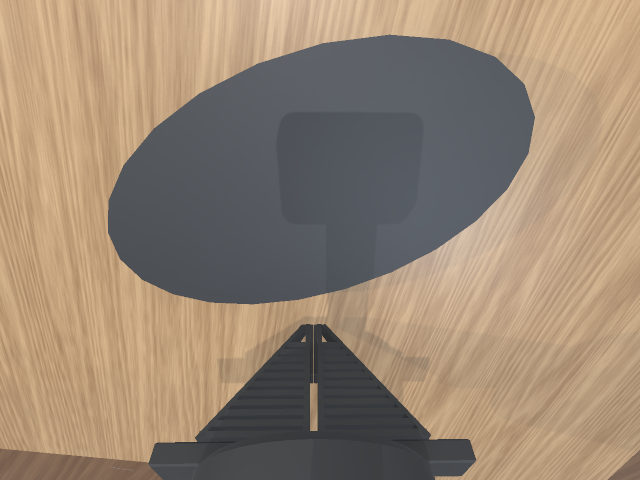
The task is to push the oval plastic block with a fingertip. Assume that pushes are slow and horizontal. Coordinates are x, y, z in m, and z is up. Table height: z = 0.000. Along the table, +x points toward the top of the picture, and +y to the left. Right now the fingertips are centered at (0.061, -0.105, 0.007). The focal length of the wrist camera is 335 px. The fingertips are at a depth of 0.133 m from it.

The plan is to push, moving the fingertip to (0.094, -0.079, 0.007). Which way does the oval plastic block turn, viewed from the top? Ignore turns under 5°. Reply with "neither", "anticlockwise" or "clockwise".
clockwise

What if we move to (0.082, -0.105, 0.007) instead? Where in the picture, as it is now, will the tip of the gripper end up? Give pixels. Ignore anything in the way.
(313, 285)

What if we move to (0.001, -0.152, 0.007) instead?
(412, 422)
